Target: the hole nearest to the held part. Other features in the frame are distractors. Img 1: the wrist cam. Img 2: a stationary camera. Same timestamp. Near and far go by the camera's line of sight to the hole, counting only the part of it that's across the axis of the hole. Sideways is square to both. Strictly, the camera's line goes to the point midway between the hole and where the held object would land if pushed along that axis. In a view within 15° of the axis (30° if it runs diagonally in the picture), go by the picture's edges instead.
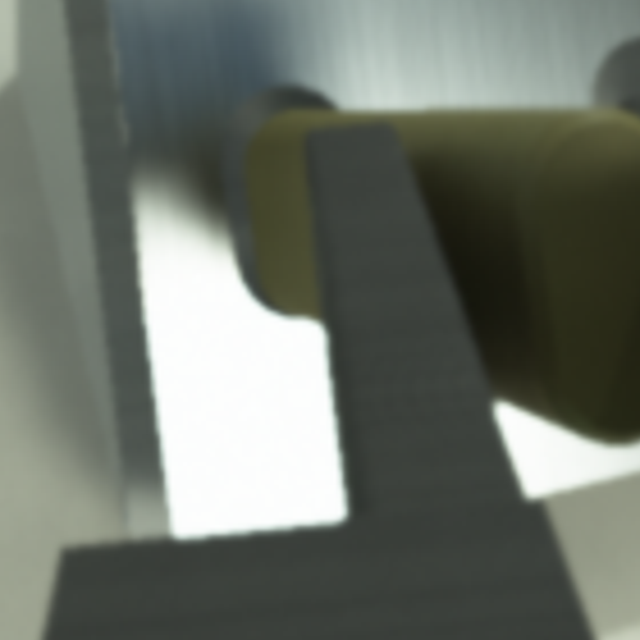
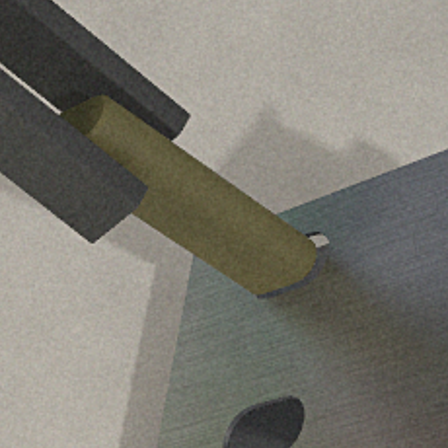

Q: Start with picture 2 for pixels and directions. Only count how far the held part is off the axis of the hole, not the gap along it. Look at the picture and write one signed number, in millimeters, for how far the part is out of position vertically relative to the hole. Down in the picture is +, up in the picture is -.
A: +1 mm
